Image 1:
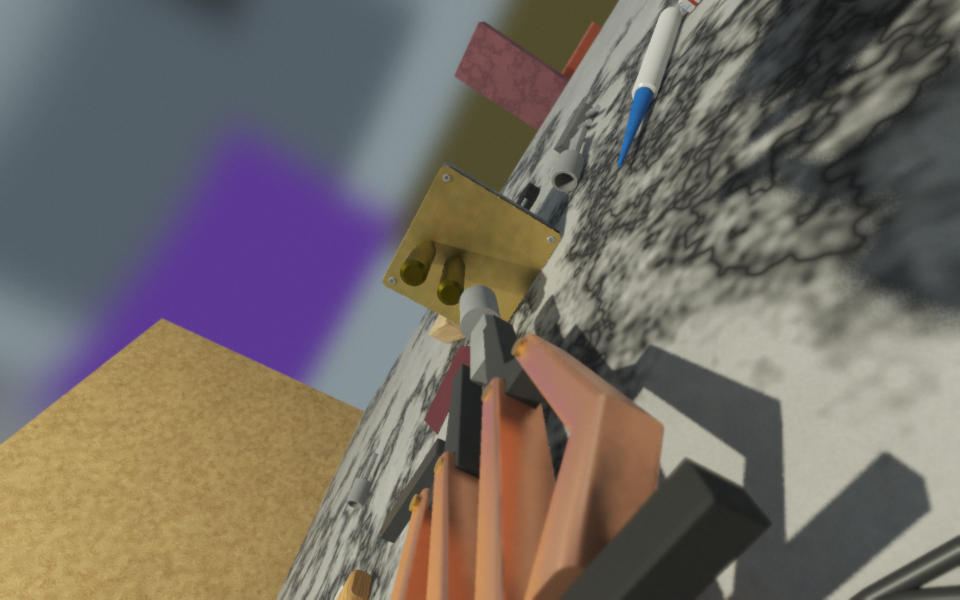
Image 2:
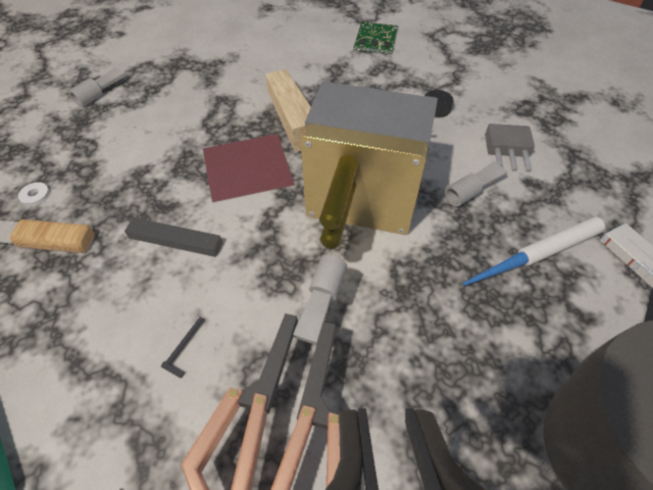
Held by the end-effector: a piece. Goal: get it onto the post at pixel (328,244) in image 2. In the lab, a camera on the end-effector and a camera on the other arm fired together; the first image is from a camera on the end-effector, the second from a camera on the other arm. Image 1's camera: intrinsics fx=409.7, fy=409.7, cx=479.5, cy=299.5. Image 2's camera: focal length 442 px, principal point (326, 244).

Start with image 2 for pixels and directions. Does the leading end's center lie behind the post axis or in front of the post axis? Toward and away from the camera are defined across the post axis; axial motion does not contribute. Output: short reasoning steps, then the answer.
Image 2: leading end at (334, 261), post at (328, 244)
Image 1: leading end at (478, 301), post at (450, 294)
Let g be the gap along the axis, d the offset away from image 2's camera, and s the offset to the right in image 2
s ≈ 6.5 mm
In image 2 it looks 10.0 mm out along the axis: 0.83 g + 0.56 d - 0.01 s = 10.0
In image 1 it looks 14.2 mm across the axis (right is positive): 0.88 d + 0.48 s = 14.2
Solving: g = 3.6 mm, d = 12.6 mm
=> behind
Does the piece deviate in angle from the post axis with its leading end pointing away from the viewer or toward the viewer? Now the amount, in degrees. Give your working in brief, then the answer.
If it were straight, the piece would be seen about 58° from end-on
It's seen about 64° from end-on
Its rear end leans 64 - 58 = 6° away from the viewer, so its leading end points toward the viewer
=> 6° toward
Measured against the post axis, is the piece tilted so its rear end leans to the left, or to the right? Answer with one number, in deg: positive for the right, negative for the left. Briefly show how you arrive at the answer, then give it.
Leading end at (334, 261)
50 mm back along its center line: (308, 331)
If it were straight, that would be at (314, 330)
The difference has a component of 6.0 px to the left
At about 1.66 px/mm, that's 6.0 / 1.66 = 3.6 mm
Its rear end leans asin(3.6 / 50) = 4° that way, so its leading end points to the right
=> -4
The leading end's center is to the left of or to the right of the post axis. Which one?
right
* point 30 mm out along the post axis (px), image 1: (446, 316)
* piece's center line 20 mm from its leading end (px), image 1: (480, 321)
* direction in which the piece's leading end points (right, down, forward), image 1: [-0.06, -0.44, 0.90]
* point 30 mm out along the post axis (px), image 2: (317, 283)
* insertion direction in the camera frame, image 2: [0.24, -0.79, 0.56]
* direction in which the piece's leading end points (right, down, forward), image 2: [0.32, -0.82, 0.47]
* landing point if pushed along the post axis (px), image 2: (335, 257)
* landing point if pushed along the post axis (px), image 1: (478, 299)
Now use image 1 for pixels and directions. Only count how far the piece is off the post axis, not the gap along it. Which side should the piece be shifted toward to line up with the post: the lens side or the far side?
the lens side
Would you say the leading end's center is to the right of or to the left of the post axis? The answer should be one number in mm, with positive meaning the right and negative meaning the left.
14.0
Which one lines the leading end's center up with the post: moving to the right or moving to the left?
left
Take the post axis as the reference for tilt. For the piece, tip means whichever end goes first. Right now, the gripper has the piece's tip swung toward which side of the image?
Left
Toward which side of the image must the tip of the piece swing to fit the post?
Right
